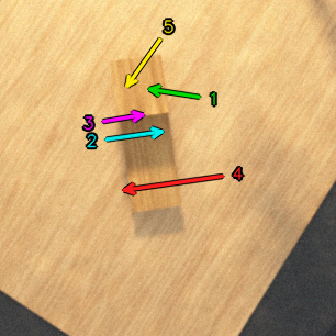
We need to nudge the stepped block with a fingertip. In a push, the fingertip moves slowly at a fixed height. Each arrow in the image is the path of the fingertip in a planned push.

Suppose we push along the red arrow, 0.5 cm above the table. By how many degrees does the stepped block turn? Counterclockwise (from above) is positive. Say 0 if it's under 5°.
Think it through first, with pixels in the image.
The push goes from (222, 176) to (124, 190).
In the image, it goes mostly left.
The center of mass is at (143, 114).
The push's line passes below the center of mass.
Pushing left, below the center of mass, turns it clockwise.
Answer: -32
